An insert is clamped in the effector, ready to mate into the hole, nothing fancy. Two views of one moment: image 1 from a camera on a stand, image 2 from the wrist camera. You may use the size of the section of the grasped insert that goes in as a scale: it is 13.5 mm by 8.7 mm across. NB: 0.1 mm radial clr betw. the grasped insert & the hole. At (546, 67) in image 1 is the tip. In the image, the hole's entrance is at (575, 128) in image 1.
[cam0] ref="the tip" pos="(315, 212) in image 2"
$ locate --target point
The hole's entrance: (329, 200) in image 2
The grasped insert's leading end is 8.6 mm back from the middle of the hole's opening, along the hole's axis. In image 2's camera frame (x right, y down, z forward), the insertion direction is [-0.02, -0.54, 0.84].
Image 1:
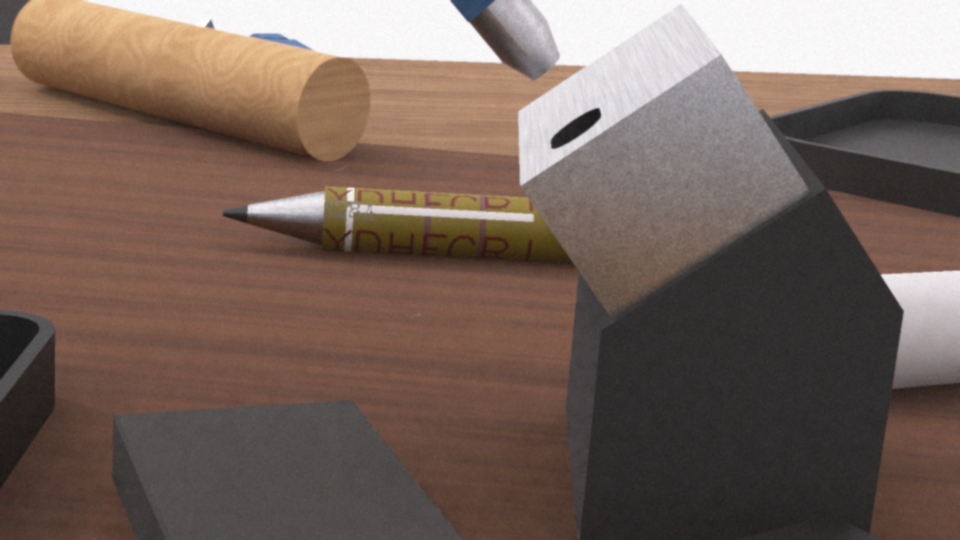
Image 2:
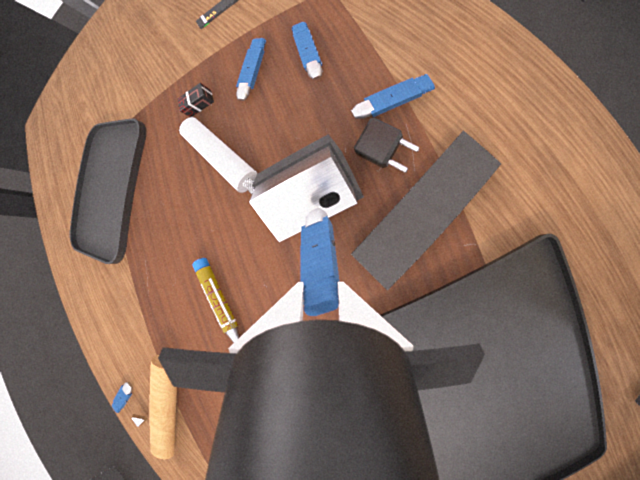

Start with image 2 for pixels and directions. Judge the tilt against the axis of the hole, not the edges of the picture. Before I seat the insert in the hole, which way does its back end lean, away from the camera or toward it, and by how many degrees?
Away from the camera, by 6 degrees.

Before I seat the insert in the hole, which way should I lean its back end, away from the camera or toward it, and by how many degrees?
Toward the camera, by 6 degrees.

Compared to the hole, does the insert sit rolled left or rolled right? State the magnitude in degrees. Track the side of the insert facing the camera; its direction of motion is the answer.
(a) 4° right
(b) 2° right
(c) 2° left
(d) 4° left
a

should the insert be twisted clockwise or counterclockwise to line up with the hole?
counterclockwise

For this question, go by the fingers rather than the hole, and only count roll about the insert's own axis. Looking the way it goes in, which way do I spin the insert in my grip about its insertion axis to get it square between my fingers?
Clockwise

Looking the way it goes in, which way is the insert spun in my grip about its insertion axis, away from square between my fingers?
Counterclockwise

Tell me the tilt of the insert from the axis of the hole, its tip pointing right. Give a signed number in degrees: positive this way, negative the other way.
-1

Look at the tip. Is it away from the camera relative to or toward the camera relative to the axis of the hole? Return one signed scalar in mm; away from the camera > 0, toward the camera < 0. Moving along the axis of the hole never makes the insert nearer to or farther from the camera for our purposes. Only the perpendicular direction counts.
3.2

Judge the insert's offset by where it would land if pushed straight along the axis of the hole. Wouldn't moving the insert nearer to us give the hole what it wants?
Yes
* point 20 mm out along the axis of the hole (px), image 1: (500, 16)
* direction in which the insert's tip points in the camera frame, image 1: [0.64, 0.75, 0.17]
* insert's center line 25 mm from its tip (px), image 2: (317, 239)
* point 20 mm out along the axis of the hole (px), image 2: (331, 215)
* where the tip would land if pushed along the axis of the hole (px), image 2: (315, 205)
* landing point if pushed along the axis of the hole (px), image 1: (577, 113)
